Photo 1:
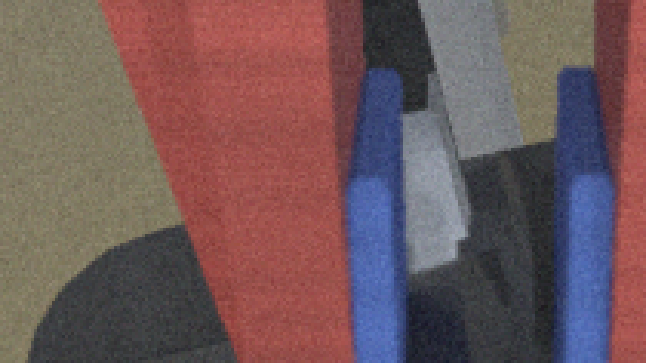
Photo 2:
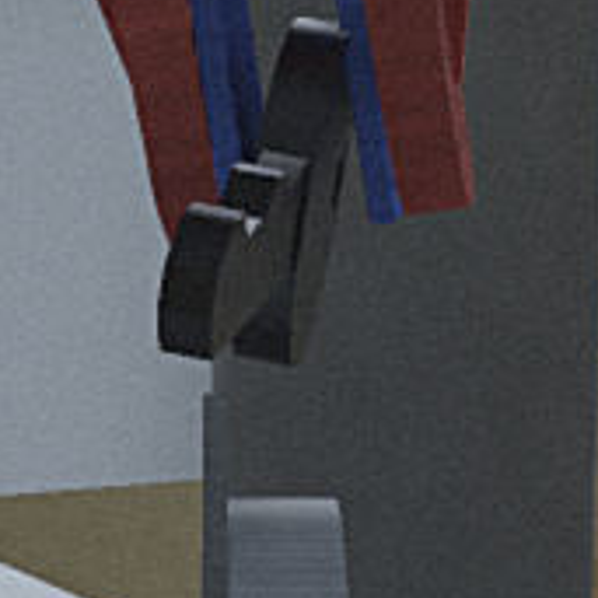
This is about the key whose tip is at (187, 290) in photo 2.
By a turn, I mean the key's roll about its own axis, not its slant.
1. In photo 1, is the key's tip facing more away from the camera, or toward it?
away
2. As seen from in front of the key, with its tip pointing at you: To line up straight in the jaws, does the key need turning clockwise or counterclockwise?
counterclockwise
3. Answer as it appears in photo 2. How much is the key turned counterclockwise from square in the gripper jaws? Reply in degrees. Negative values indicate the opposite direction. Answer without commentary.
-18.7
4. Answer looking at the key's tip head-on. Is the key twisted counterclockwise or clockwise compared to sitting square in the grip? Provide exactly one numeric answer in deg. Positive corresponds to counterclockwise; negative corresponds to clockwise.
-18.7
